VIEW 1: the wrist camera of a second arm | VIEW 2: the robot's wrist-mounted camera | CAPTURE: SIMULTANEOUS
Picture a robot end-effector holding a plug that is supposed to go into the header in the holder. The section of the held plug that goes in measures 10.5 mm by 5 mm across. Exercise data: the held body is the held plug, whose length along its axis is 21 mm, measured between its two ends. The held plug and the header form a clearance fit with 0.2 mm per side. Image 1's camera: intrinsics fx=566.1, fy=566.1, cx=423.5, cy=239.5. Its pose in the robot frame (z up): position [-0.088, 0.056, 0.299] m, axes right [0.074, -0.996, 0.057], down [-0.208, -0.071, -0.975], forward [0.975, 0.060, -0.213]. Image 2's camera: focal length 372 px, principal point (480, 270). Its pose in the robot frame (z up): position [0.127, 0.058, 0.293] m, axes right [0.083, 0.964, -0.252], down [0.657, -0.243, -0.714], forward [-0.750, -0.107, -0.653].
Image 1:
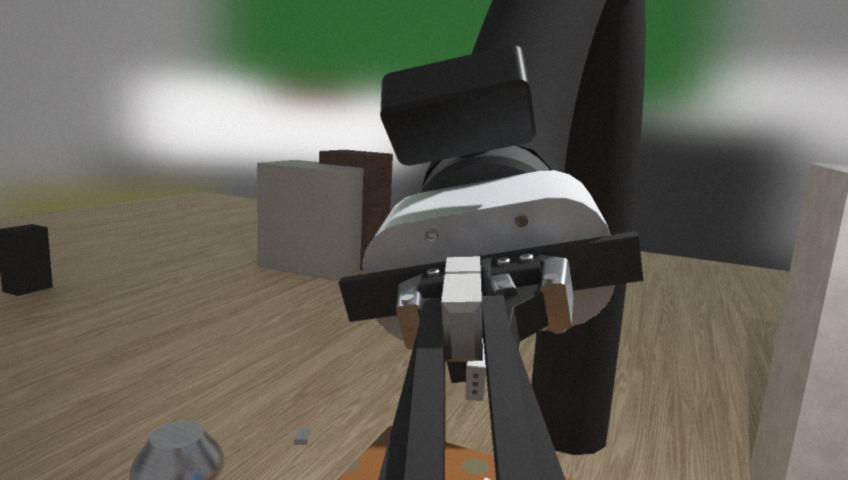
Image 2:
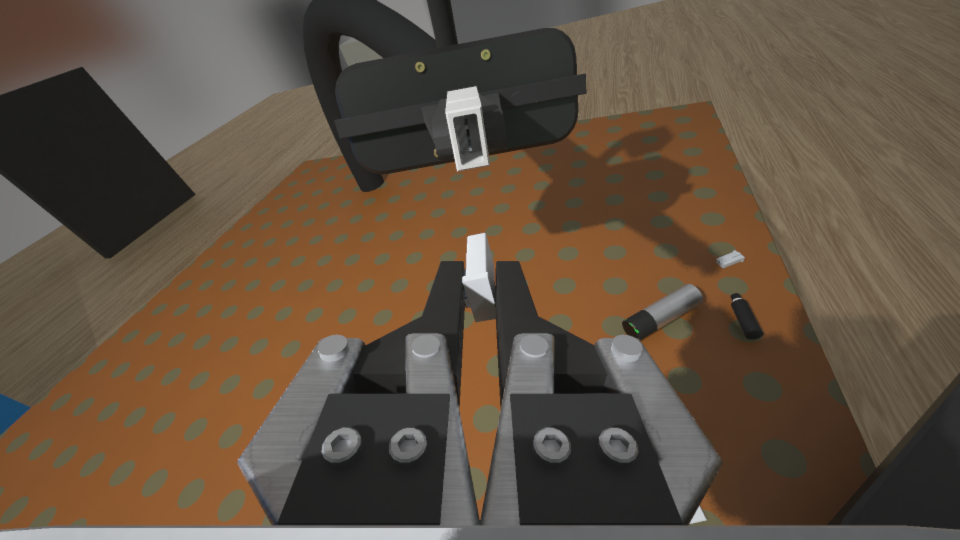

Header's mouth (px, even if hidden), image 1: (464, 282)
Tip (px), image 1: (475, 384)
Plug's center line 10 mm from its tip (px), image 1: (476, 363)
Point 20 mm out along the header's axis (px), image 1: (465, 253)
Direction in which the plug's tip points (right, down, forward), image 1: [-0.13, 0.33, -0.93]
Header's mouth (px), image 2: (468, 140)
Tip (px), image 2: (481, 250)
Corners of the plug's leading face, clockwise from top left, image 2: (467, 235), (485, 232), (494, 264), (476, 268)
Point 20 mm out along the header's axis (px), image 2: (471, 171)
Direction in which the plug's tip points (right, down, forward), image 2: [0.00, -0.57, 0.82]
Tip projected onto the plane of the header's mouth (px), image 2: (480, 250)
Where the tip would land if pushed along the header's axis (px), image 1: (475, 384)

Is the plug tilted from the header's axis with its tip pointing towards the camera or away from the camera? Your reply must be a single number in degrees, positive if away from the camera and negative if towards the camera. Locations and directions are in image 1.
0

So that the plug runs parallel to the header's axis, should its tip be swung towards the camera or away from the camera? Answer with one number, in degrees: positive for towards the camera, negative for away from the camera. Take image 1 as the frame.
0

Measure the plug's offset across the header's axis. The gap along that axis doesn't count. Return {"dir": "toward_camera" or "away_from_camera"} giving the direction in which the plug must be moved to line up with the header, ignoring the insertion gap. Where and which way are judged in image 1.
{"dir": "toward_camera"}

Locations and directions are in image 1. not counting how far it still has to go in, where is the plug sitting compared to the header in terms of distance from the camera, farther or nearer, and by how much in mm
farther, 29 mm

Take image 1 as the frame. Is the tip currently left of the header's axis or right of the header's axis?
Right

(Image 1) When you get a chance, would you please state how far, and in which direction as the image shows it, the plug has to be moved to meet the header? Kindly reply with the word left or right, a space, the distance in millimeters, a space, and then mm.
left 3 mm

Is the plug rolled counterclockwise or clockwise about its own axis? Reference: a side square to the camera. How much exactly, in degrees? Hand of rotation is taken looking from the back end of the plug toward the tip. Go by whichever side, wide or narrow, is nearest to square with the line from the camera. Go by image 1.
Clockwise, 2 degrees

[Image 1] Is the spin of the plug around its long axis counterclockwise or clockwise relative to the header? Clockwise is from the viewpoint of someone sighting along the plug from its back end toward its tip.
Counterclockwise

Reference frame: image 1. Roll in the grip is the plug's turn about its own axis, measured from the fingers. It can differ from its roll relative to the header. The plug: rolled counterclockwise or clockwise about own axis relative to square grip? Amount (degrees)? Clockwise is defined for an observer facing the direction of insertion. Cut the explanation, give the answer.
Counterclockwise, 13 degrees
